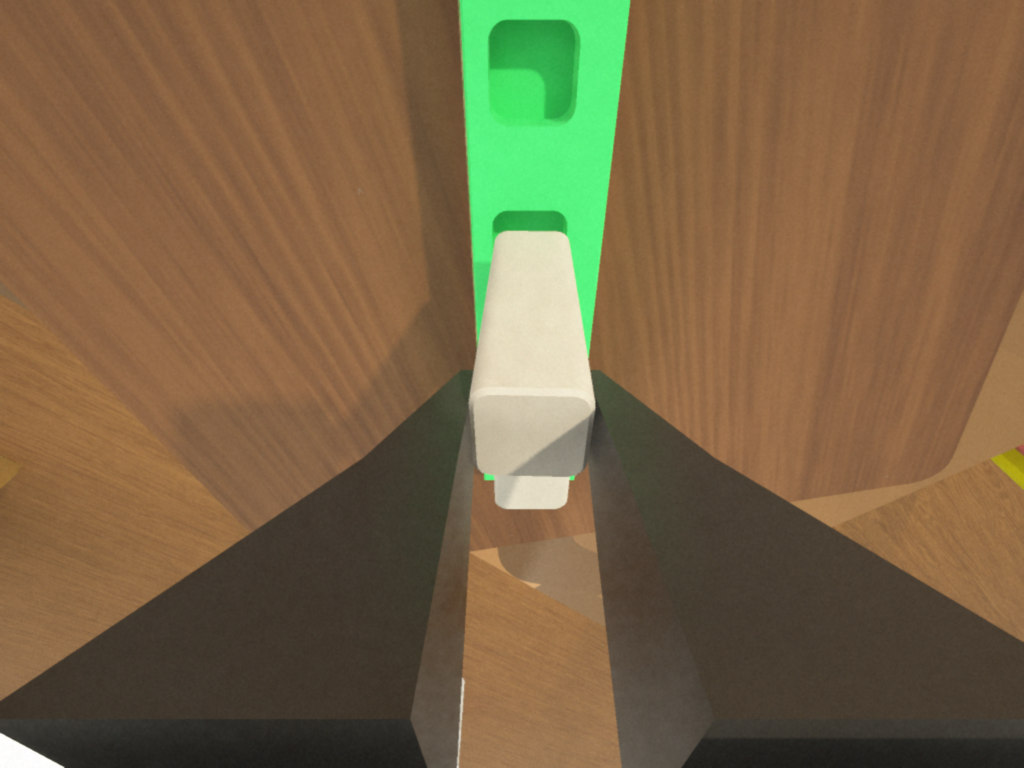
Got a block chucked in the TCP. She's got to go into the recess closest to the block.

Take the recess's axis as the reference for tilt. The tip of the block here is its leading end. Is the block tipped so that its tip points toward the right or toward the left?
Its tip points toward the right.
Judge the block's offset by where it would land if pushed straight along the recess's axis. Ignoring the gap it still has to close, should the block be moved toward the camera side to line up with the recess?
No
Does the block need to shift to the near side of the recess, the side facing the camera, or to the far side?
far
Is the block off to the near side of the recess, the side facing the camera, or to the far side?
near
